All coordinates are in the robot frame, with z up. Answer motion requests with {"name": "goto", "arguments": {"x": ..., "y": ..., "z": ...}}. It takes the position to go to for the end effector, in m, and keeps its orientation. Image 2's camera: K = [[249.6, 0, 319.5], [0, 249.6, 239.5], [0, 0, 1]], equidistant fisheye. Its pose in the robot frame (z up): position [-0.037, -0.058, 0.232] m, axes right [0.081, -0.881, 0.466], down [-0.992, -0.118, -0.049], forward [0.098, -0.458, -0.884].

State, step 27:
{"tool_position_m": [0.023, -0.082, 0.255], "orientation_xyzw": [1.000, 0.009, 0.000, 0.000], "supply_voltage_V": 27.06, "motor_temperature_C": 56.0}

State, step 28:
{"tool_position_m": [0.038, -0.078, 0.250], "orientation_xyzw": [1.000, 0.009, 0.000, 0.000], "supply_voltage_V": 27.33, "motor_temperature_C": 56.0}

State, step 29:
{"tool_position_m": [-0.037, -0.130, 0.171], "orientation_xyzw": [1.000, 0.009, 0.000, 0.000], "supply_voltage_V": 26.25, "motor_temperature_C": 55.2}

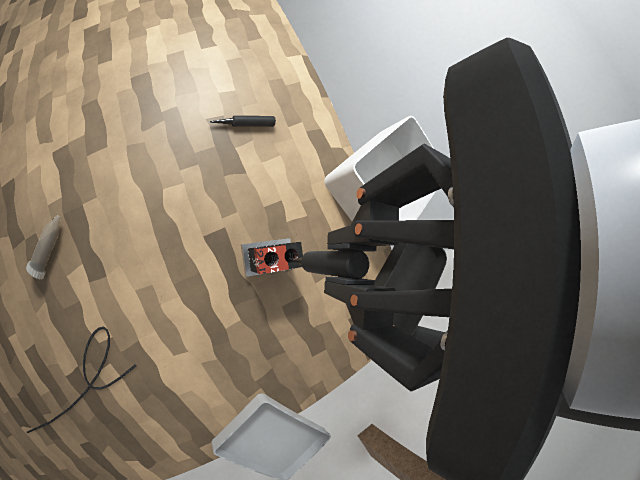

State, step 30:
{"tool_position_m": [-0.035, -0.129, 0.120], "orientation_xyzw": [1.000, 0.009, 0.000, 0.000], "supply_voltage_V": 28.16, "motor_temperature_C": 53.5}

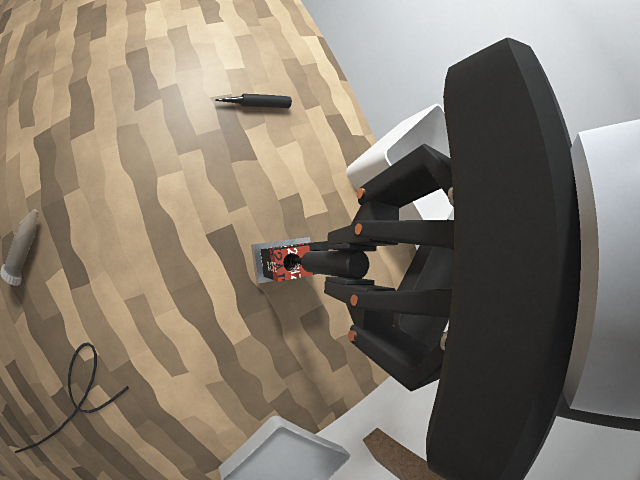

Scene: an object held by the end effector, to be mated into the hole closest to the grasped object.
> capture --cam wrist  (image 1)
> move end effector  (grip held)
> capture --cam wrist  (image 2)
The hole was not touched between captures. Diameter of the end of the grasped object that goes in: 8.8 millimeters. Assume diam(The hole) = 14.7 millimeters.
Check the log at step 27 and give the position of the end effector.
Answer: [0.023, -0.082, 0.255]
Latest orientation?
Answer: [1.000, 0.009, 0.000, 0.000]
